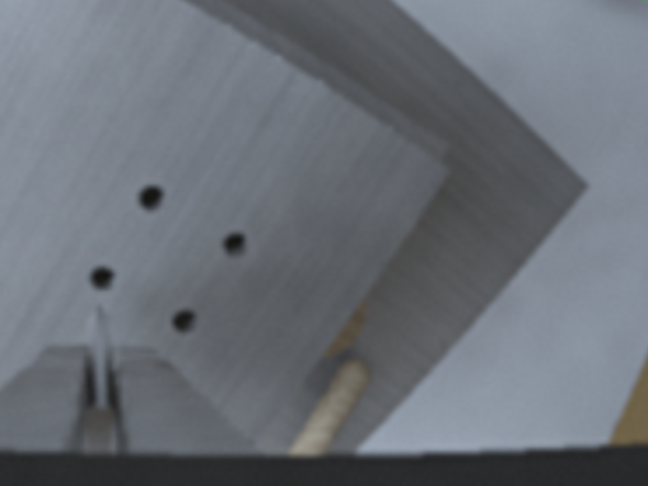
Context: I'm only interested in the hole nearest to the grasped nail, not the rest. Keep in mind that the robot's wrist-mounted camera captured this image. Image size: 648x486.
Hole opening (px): (102, 278)
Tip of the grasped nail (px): (100, 307)
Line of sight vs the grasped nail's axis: 26°
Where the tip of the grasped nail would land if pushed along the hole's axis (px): (100, 291)
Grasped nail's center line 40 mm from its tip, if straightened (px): (97, 410)
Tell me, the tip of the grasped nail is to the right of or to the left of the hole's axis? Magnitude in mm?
Left, 0.4 mm
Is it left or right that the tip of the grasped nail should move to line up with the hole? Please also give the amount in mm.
Right, 0.4 mm
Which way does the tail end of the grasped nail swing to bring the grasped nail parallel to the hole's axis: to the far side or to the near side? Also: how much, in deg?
Near side, 1°
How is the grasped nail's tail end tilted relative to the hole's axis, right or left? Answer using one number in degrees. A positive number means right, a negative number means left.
+1
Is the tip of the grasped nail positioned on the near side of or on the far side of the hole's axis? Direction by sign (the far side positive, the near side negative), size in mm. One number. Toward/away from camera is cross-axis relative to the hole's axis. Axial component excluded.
+3.0
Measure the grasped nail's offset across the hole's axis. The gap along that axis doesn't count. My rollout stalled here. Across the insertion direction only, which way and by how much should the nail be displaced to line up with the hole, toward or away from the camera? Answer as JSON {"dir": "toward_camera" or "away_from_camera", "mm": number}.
{"dir": "toward_camera", "mm": 3.0}
